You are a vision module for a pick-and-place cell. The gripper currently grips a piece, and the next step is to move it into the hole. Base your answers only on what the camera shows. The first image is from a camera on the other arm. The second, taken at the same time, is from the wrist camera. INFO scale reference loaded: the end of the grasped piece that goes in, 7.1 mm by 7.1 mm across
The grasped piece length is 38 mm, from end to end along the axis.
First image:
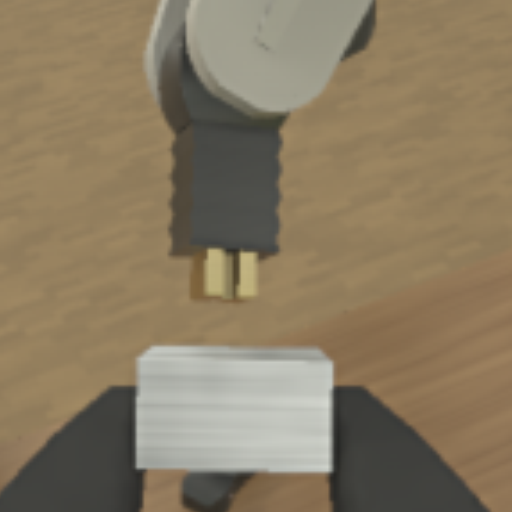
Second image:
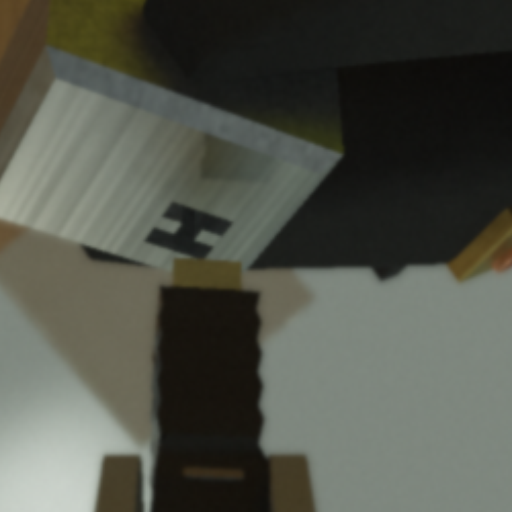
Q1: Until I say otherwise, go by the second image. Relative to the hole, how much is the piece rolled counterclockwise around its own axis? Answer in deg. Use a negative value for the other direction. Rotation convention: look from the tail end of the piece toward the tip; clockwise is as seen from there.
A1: 21

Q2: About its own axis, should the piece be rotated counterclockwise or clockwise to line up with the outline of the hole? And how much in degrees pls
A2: clockwise, 21°

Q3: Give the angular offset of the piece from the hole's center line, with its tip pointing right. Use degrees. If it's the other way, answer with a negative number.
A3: 0

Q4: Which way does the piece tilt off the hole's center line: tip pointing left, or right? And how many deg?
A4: 0°

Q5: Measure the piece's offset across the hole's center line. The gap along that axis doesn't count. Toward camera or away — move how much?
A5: 1 mm away from the camera.

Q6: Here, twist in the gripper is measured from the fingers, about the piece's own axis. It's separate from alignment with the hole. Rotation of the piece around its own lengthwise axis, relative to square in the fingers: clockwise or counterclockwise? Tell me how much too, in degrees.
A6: clockwise, 5°

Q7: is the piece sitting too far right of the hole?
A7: yes

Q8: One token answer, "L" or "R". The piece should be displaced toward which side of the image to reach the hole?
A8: L
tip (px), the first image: (222, 299)
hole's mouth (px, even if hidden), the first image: (211, 352)
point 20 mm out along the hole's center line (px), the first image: (214, 208)
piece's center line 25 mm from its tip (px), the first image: (226, 119)
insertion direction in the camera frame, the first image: [-0.02, 1.00, -0.09]
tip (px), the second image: (204, 279)
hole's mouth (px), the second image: (188, 231)
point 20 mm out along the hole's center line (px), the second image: (186, 384)
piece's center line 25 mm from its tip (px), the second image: (204, 486)
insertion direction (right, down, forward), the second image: [0.00, -0.83, 0.55]
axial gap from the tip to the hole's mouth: 7 mm
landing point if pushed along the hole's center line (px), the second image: (204, 227)
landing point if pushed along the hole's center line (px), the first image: (221, 351)
